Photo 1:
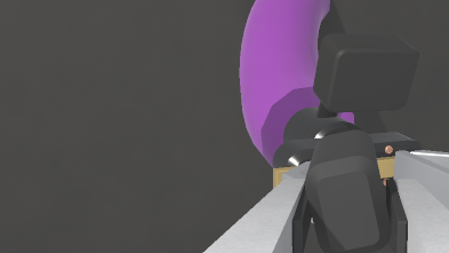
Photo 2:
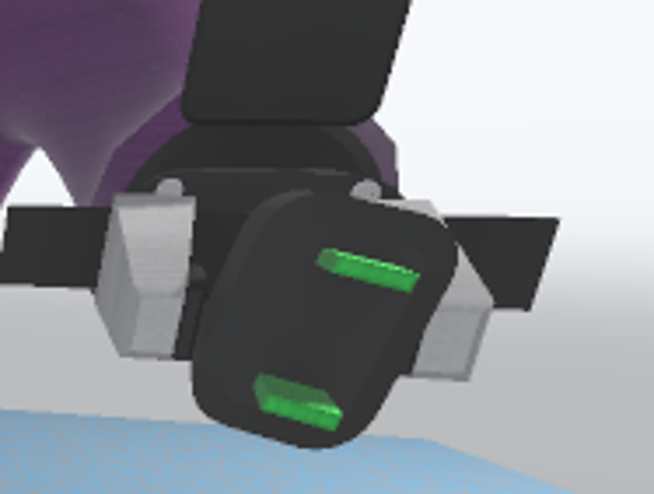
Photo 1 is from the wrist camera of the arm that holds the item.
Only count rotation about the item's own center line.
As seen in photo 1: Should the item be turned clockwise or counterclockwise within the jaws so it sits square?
clockwise
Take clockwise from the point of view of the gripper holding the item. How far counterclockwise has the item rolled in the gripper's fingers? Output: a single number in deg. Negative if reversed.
13
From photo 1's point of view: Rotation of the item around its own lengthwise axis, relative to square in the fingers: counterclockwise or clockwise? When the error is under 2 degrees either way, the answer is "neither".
counterclockwise
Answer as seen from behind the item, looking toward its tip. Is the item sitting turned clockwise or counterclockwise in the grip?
counterclockwise
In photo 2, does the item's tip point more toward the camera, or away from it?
toward
